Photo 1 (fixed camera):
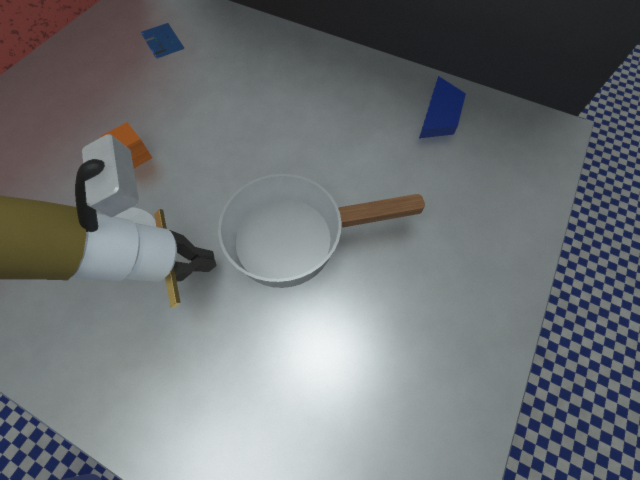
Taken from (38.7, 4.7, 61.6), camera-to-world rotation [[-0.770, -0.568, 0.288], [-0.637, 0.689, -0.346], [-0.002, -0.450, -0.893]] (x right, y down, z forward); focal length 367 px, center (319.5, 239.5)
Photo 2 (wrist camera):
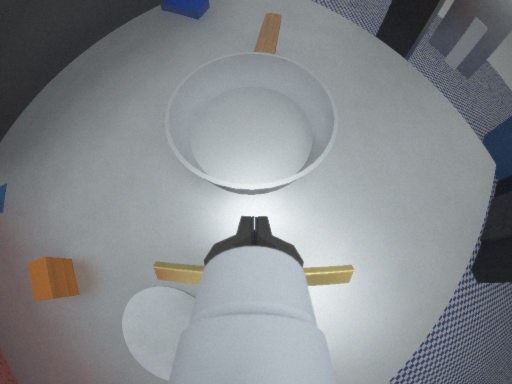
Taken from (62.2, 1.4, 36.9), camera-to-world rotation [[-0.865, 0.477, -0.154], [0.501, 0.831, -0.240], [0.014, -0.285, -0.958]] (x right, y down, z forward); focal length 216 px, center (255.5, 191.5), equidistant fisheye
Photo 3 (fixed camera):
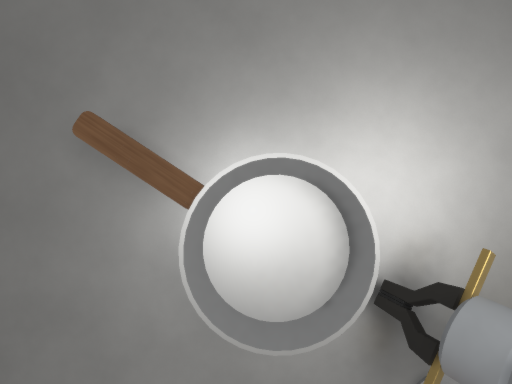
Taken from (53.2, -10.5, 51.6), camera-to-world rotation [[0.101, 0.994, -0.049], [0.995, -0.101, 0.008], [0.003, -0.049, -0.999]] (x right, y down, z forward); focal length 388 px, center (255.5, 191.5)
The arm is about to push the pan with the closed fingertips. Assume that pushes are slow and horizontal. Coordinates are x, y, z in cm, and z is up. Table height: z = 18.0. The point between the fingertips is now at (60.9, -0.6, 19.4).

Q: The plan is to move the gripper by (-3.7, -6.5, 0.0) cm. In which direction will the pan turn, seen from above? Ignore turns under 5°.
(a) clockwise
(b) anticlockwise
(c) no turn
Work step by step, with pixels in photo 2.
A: The push goes from (254, 224) to (253, 143).
In photo 2, it goes mostly up.
The center of mass is at (252, 117).
The push's line passes through the center of mass.
Pushing up, through the center of mass, slides it with almost no turn.
Answer: c

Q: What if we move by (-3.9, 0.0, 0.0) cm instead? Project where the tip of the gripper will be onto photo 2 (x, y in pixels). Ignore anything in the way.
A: (294, 201)
